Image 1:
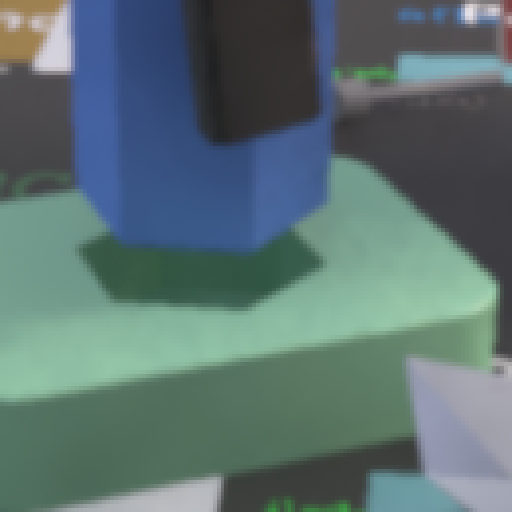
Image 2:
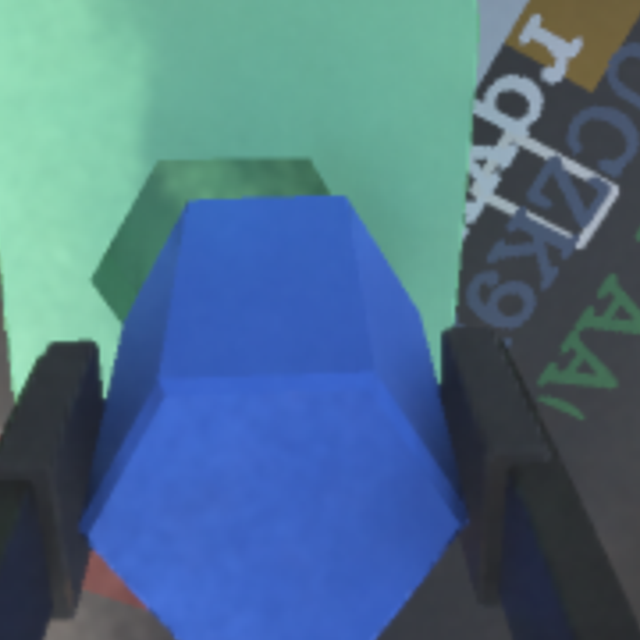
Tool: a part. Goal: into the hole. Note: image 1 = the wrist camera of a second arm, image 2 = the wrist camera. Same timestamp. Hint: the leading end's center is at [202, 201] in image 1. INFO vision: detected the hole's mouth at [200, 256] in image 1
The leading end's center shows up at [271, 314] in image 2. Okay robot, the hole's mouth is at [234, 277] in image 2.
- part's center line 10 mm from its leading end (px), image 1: [201, 145]
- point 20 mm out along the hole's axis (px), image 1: [197, 143]
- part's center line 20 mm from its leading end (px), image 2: [271, 386]
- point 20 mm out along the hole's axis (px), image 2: [238, 343]
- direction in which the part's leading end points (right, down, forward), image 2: [-0.03, -0.52, 0.86]
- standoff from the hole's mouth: 7.5 mm
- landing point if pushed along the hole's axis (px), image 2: [268, 290]
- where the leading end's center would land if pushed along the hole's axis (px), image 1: [202, 242]

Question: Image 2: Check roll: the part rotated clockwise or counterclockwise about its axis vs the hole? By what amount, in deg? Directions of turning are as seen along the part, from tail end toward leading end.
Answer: 2.6° counterclockwise

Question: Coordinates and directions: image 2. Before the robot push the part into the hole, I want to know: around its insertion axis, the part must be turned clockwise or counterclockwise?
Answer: Clockwise

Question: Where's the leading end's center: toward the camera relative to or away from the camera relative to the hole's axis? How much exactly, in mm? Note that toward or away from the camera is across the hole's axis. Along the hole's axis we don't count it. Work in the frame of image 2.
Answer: 2.8 mm away

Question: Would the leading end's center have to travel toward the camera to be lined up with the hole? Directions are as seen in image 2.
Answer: yes

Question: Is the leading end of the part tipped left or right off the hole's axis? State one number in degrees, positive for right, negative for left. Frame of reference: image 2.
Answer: 3.2

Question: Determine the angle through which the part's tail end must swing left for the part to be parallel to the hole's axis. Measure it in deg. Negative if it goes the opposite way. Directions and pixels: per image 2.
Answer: -3.2
